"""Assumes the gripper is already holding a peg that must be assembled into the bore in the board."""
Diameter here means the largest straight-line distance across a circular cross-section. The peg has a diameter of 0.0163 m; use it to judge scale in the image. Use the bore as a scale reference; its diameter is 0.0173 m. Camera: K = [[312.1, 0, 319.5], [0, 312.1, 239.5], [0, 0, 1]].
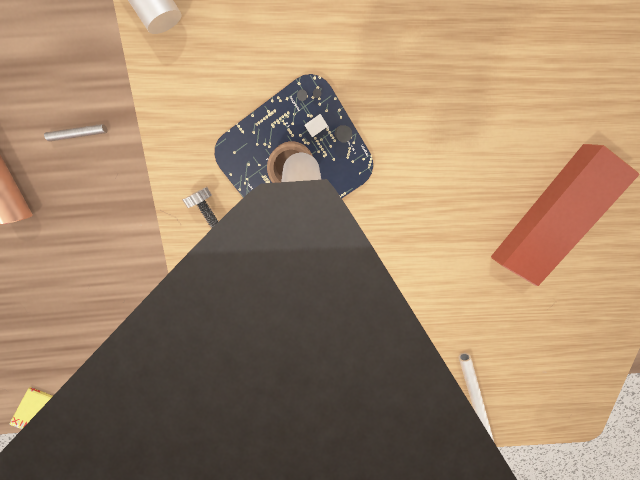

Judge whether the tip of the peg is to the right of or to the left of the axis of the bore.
Right

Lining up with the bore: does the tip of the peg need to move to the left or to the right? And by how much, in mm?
4.9 mm left

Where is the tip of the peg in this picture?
[301, 170]

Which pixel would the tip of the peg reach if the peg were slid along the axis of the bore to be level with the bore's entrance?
[301, 167]

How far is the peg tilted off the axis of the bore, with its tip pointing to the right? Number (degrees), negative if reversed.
0

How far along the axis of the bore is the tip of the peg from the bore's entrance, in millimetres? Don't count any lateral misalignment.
Can't tell exactly from nearly end-on: about 5 to 22 mm. A side view would help.

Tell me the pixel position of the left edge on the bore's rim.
[273, 168]

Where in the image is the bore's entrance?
[291, 168]

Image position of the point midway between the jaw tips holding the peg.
[301, 232]

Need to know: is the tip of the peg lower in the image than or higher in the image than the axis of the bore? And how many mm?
0.6 mm higher

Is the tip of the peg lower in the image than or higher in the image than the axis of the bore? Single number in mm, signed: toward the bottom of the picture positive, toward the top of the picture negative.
-0.6

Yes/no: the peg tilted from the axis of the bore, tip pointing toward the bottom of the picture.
No

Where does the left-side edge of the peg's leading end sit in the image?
[283, 171]

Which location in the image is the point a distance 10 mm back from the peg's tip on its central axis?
[301, 178]
